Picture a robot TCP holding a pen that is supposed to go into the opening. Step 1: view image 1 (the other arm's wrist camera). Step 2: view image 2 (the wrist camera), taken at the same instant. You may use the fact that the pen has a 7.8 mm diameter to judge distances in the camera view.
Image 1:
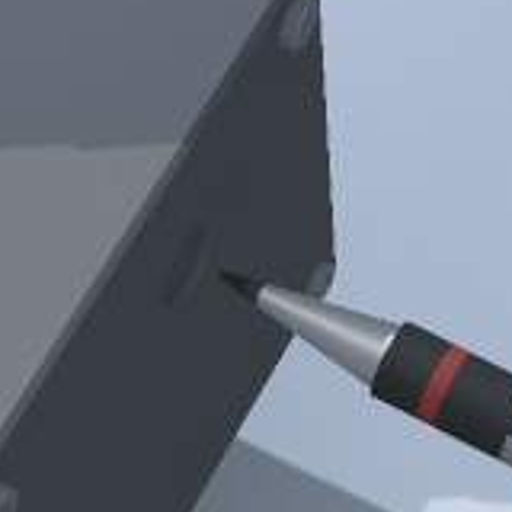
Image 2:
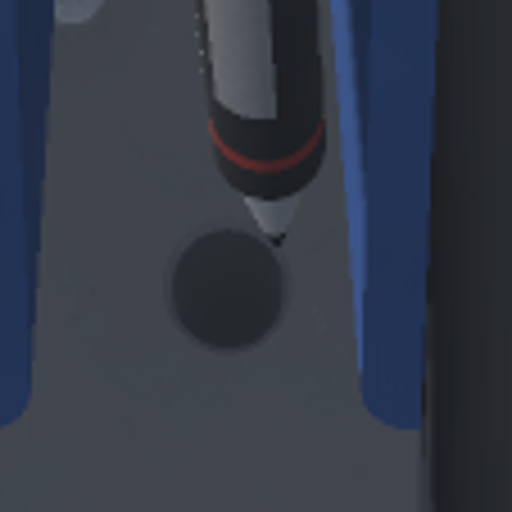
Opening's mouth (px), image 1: [188, 267]
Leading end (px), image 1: [220, 274]
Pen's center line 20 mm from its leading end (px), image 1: [406, 366]
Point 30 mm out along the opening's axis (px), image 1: [477, 406]
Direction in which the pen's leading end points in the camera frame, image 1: [-0.88, -0.45, 0.19]
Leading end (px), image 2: [277, 242]
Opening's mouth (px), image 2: [227, 284]
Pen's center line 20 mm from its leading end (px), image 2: [267, 131]
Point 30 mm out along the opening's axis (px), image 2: [207, 109]
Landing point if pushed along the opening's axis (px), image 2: [277, 252]
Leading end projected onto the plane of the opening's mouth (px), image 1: [203, 265]
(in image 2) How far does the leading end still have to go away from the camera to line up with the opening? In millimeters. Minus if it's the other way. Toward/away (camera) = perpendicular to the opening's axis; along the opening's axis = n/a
-1.9
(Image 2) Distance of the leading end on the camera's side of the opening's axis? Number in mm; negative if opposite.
-1.9
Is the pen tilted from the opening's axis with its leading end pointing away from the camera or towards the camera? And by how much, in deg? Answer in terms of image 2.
1.0° away
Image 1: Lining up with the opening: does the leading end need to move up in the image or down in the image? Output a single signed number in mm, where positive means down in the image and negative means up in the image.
+0.8
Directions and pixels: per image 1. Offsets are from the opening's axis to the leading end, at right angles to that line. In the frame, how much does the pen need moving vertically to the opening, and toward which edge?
0.8 mm, toward the bottom edge
